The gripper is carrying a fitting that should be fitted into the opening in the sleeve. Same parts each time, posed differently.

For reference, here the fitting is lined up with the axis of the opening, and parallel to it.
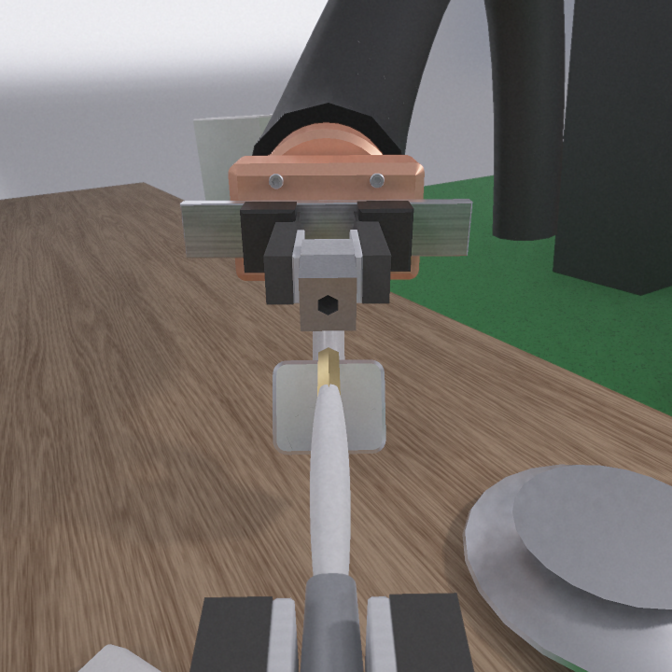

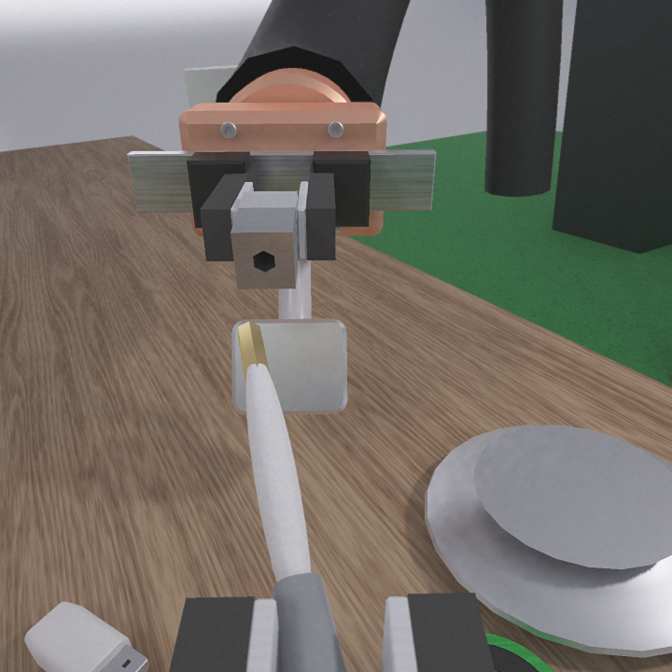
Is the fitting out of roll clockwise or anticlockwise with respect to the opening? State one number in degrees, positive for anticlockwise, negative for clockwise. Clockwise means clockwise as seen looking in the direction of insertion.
-6
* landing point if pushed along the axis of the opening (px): [260, 271]
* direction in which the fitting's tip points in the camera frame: [-0.23, -0.61, 0.76]
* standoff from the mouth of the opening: 22.7 mm

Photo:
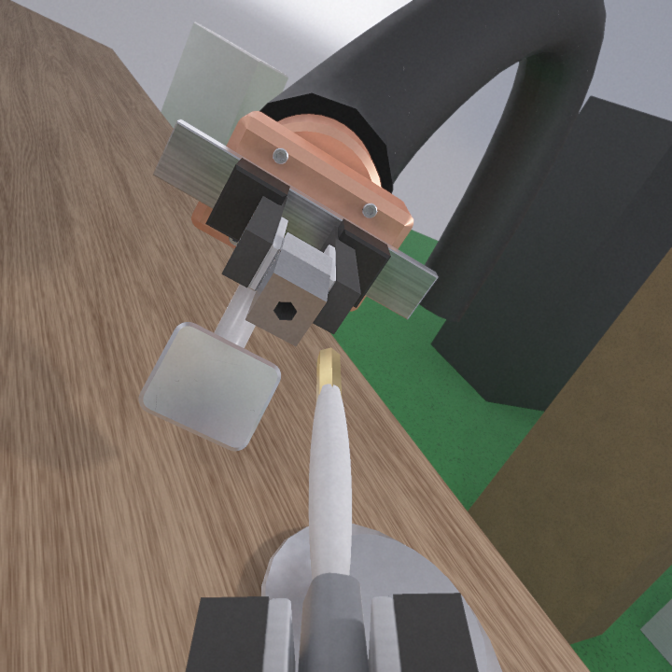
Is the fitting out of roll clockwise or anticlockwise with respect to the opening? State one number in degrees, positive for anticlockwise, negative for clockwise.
16
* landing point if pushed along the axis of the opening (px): [333, 316]
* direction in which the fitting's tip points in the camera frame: [-0.02, -0.51, 0.86]
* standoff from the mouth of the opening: 15.8 mm

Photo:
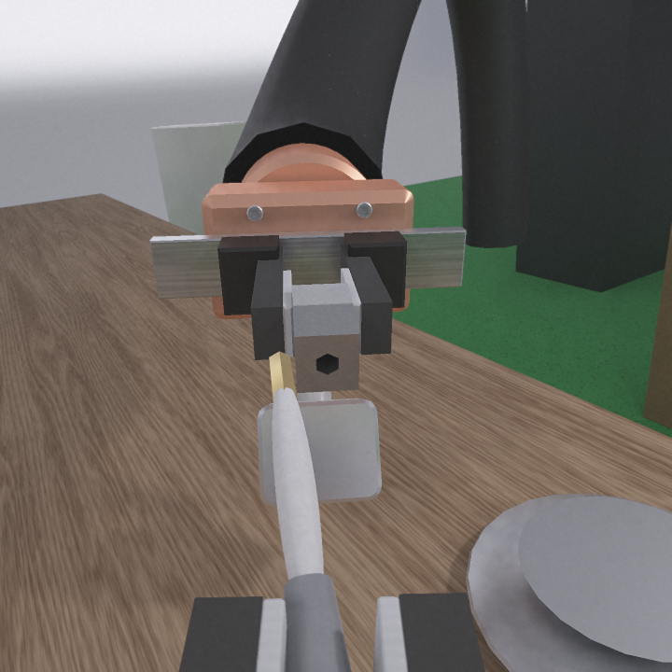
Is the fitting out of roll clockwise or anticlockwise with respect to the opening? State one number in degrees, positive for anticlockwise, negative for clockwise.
0
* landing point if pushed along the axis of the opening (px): [279, 353]
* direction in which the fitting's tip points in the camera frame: [-0.16, -0.50, 0.85]
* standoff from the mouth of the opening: 2.7 mm

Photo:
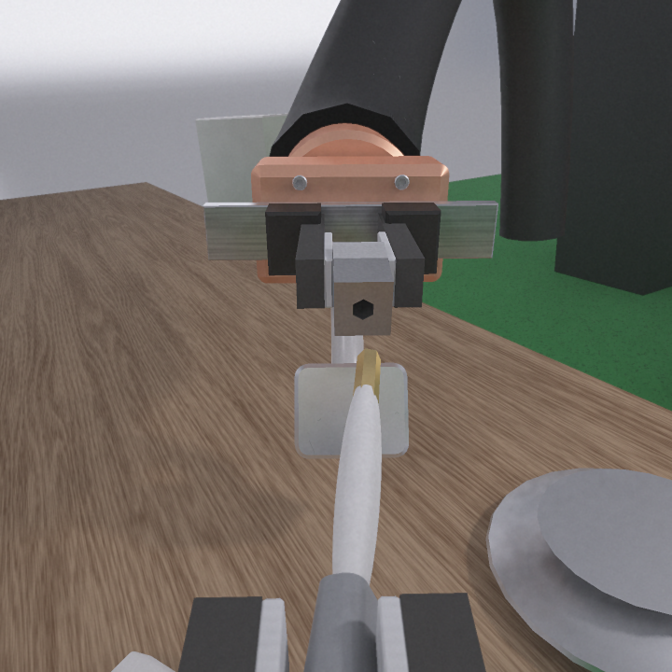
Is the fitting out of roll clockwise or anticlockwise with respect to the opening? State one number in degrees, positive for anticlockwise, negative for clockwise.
22
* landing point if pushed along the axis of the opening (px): [363, 309]
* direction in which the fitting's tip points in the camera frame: [0.09, -0.51, 0.85]
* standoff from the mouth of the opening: 19.5 mm

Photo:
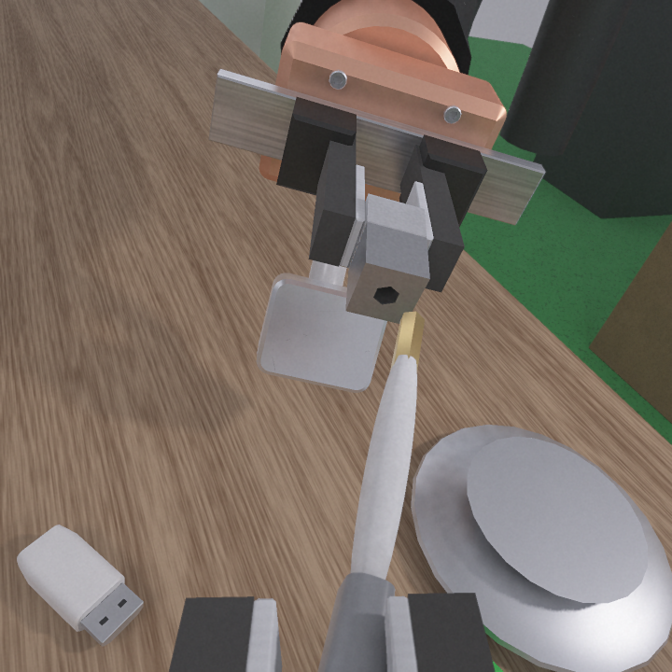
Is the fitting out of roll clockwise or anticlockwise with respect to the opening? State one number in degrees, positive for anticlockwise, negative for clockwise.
2
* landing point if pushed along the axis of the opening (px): [410, 285]
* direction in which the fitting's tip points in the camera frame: [0.21, -0.64, 0.74]
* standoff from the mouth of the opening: 9.5 mm
